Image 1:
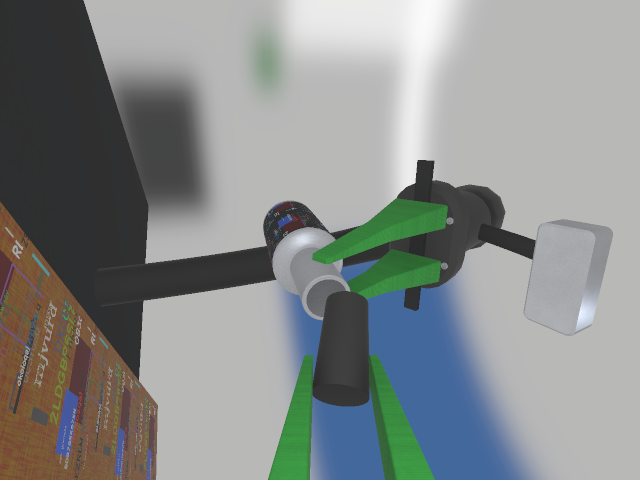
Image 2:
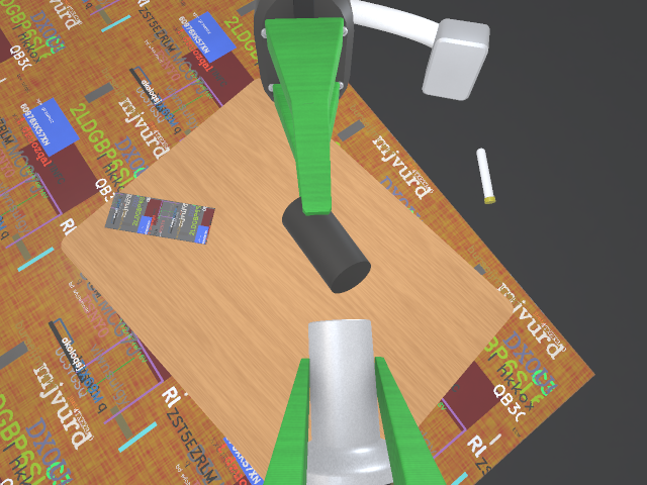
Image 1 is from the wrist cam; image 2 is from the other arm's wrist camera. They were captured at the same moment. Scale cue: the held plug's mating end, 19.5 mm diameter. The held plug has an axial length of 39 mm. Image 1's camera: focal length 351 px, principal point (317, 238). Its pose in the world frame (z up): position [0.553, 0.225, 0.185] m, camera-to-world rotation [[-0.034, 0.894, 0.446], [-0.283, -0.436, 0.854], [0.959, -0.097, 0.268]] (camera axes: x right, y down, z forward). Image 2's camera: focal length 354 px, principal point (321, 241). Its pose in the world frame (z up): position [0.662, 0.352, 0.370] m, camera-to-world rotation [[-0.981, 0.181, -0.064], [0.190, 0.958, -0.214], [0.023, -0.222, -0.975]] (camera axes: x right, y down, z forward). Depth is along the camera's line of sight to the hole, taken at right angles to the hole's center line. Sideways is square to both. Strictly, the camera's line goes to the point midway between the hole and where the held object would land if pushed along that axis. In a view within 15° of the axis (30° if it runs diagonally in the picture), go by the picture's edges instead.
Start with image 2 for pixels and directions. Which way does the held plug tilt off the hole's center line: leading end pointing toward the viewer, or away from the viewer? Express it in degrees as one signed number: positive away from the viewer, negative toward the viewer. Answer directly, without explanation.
-18
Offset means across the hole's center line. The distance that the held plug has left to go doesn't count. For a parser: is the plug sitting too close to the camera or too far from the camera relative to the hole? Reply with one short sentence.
It is too close to the camera.
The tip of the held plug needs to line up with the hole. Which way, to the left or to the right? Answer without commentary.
Left
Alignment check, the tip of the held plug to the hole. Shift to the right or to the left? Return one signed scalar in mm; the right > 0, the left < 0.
-5.6
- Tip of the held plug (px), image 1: (347, 303)
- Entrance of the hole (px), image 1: (326, 298)
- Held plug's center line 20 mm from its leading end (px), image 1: (343, 346)
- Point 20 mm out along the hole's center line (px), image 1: (338, 320)
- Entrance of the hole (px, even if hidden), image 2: (339, 321)
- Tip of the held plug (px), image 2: (351, 277)
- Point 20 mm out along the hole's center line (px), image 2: (336, 270)
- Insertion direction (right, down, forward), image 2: [0.04, 0.96, -0.29]
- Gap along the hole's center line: 16.0 mm
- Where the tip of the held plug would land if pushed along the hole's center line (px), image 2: (354, 320)
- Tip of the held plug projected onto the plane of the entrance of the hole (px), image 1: (337, 287)
